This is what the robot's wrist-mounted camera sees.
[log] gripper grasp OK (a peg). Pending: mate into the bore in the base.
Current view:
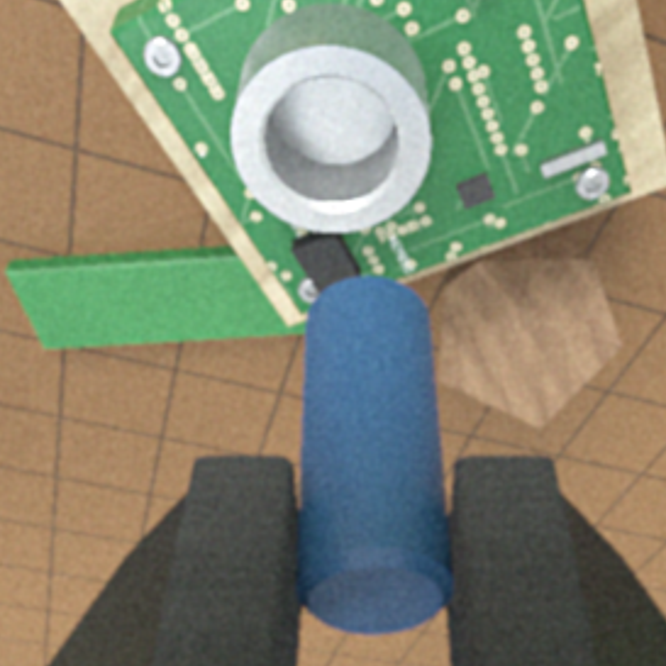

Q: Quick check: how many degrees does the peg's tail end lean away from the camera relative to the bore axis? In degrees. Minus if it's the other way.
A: 0.5
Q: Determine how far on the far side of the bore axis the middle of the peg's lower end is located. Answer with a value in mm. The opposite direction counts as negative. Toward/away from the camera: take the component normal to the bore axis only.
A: 6.3
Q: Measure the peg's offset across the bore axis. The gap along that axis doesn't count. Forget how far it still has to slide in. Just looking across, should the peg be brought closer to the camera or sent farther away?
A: closer
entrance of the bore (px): [331, 147]
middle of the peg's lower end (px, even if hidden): [367, 319]
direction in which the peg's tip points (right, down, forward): [-0.02, -0.79, 0.61]
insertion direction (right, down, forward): [0.00, -0.79, 0.62]
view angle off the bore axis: 30.1 degrees
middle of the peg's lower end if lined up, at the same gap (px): [325, 277]
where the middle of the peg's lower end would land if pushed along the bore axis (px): [367, 189]
